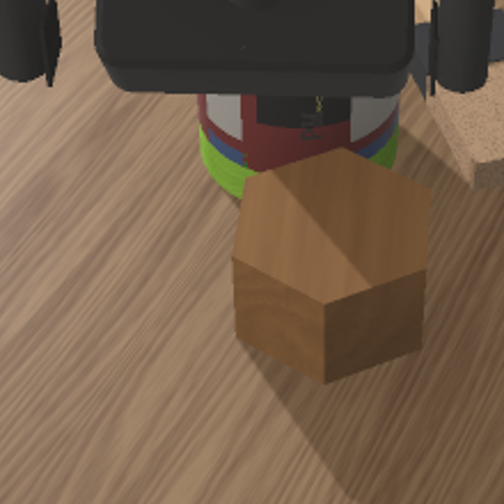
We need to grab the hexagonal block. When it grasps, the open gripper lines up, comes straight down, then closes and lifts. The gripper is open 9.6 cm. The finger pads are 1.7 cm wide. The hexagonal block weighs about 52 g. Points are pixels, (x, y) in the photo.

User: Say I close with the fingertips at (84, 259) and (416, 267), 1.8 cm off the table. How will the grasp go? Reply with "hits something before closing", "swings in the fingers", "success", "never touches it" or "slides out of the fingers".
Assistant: hits something before closing
